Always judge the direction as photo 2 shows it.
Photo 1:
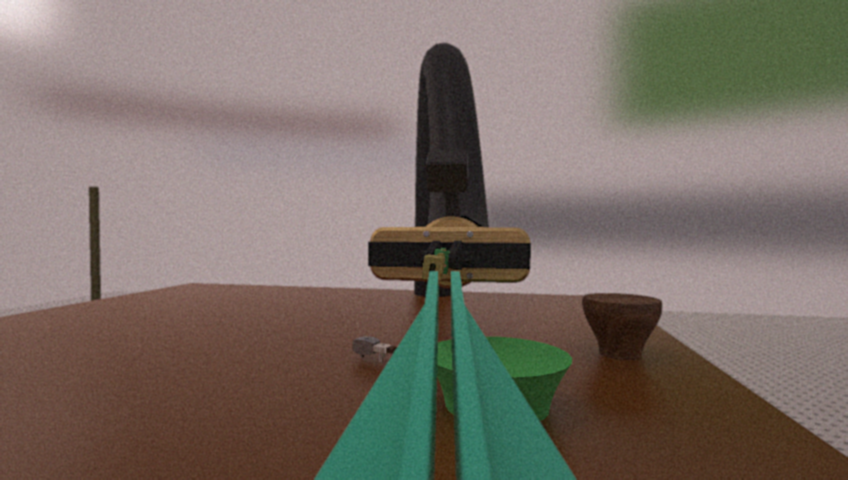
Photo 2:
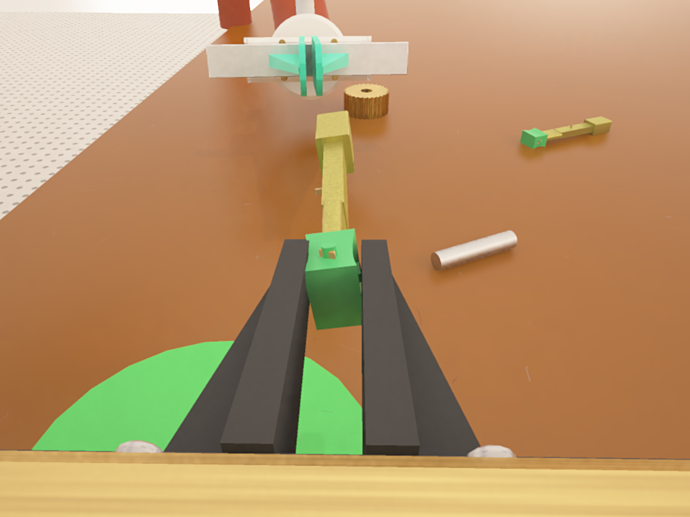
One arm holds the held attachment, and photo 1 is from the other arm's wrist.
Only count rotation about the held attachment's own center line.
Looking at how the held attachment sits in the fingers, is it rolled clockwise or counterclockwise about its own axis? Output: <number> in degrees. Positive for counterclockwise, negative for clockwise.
7
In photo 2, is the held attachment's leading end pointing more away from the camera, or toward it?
Away
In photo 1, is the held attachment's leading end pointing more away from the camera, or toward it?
Toward
